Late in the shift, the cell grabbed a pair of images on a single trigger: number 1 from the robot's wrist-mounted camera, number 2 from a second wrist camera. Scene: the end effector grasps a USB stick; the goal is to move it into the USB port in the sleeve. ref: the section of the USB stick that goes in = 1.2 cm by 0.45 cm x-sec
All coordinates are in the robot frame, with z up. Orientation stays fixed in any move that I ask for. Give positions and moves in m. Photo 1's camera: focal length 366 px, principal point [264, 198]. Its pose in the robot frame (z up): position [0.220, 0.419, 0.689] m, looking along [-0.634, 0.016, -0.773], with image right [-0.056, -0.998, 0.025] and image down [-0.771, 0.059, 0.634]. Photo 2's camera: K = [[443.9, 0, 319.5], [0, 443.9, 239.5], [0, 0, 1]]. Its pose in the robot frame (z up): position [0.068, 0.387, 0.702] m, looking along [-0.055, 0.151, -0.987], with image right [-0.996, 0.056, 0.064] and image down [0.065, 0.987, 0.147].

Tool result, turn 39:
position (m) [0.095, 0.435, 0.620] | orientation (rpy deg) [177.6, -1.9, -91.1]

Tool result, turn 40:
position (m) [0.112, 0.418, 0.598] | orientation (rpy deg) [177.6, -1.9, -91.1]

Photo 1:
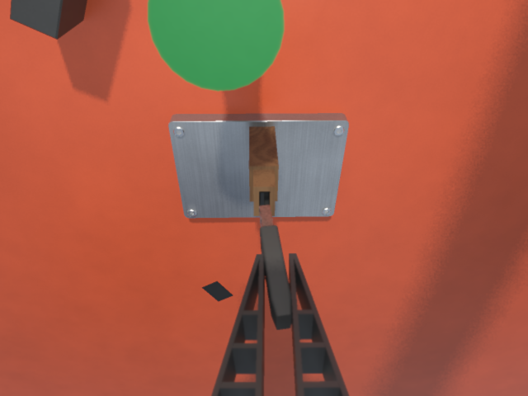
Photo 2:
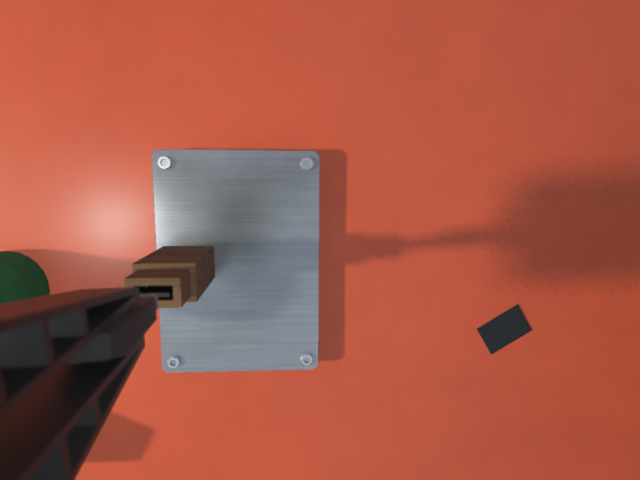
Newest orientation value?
[177.6, -1.9, -91.1]
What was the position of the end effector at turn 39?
[0.095, 0.435, 0.620]
